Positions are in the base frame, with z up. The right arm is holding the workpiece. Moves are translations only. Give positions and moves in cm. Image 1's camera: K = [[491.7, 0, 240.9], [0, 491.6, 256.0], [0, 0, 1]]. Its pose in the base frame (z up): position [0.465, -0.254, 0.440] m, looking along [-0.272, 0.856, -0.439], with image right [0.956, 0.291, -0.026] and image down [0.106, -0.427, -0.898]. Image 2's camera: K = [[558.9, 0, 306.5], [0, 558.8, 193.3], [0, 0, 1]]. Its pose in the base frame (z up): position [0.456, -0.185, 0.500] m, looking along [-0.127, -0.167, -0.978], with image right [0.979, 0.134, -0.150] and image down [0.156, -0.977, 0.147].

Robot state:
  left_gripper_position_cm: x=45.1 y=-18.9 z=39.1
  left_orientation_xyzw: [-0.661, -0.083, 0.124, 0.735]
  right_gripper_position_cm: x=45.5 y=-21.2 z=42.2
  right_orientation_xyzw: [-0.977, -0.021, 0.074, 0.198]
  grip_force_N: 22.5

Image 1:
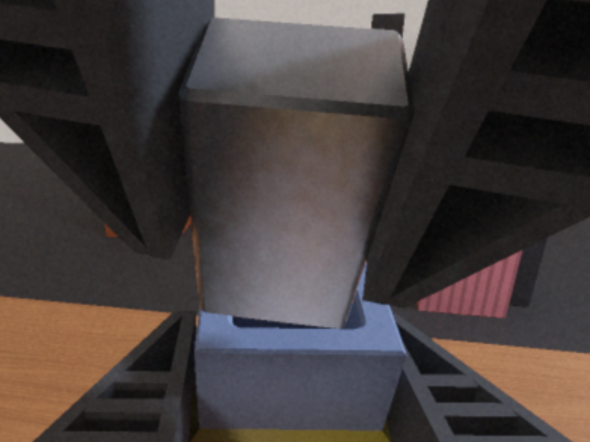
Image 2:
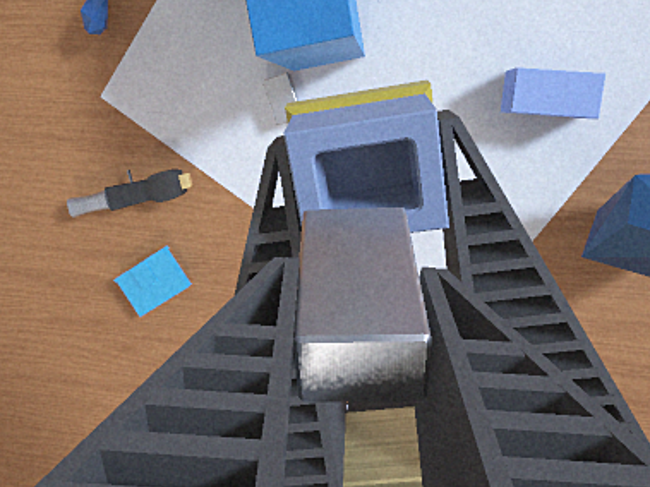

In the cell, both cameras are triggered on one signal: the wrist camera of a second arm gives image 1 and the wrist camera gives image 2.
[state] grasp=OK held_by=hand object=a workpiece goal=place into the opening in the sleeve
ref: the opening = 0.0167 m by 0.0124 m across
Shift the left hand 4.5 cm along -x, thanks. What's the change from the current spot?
x=-4.5 y=0.0 z=0.0
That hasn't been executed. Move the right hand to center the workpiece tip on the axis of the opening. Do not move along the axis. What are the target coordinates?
x=45.6 y=-20.5 z=42.3
